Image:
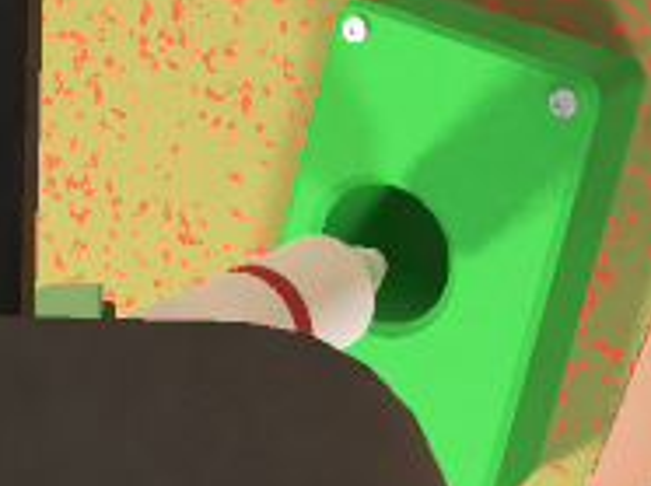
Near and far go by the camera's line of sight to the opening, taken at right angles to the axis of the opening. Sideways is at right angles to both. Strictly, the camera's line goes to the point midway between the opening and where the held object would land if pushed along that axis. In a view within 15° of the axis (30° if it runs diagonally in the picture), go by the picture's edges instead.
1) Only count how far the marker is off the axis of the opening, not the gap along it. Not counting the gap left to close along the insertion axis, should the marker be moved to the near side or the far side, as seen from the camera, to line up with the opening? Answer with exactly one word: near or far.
far

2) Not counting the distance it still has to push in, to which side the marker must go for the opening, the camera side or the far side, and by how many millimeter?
To the far side, 2.1 mm.
